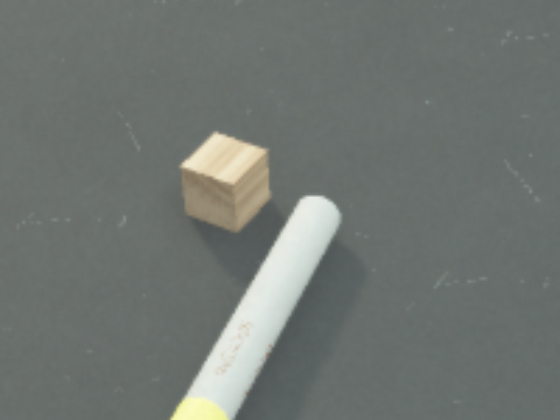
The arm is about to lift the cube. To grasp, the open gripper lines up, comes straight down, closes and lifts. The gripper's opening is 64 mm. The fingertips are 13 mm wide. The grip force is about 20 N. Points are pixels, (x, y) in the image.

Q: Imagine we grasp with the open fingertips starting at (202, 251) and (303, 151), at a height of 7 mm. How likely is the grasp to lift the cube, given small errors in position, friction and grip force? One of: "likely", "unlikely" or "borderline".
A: likely
